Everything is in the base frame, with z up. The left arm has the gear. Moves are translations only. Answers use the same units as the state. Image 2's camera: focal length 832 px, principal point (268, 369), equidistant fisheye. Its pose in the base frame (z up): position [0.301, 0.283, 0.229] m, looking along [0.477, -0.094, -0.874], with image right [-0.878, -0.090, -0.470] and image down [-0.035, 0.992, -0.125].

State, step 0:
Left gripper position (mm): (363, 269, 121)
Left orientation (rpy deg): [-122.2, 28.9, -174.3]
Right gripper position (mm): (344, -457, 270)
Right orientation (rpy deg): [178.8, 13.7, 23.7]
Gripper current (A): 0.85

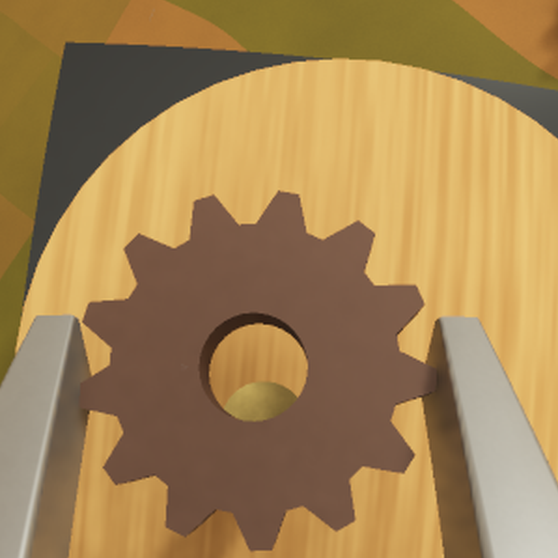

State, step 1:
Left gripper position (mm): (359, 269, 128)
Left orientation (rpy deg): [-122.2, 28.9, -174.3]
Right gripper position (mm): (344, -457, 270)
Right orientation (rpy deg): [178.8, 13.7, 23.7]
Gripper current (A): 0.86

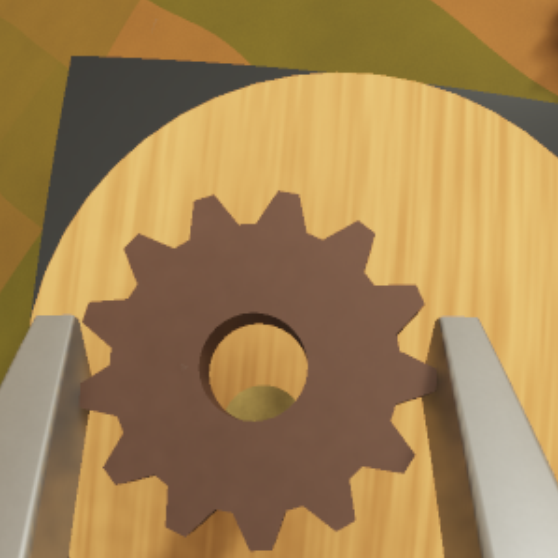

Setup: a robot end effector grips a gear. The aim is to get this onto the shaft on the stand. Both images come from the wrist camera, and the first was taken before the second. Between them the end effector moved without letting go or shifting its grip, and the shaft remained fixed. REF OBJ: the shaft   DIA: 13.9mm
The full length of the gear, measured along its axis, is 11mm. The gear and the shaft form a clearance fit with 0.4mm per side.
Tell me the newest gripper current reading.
0.86 A
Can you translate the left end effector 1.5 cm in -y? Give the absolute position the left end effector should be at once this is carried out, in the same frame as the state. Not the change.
(359, 254, 128)
